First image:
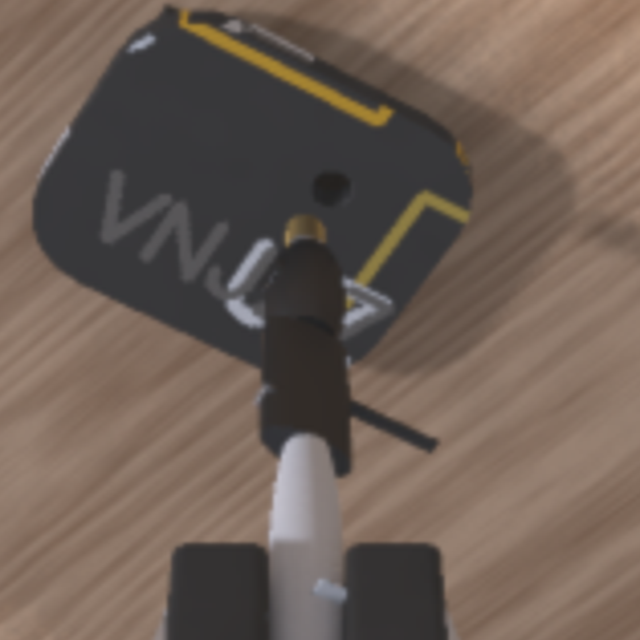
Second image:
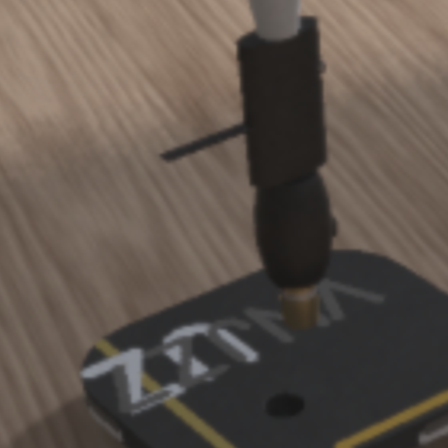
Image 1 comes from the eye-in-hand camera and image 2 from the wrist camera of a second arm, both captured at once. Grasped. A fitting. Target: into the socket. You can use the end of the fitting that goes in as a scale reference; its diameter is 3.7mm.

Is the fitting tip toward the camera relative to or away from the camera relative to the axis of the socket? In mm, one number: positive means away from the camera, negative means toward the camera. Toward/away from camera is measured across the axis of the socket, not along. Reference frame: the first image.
-1

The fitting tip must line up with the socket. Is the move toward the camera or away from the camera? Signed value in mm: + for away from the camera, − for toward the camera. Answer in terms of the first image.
1

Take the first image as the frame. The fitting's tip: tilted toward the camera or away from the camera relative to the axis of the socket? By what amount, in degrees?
Toward, 1°

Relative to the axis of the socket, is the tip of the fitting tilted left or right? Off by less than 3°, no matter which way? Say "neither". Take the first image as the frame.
neither
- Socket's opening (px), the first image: (331, 189)
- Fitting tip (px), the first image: (305, 229)
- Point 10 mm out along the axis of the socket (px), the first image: (332, 247)
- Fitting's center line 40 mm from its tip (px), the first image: (306, 533)
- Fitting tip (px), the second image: (301, 320)
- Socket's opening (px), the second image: (283, 405)
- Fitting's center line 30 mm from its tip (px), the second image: (278, 41)
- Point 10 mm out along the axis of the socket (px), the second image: (277, 322)
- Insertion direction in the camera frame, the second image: [0.06, 0.81, 0.58]
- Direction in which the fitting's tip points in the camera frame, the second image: [0.07, 0.81, 0.58]
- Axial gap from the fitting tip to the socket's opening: 9 mm
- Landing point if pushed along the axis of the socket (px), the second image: (306, 393)
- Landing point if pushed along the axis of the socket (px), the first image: (305, 178)
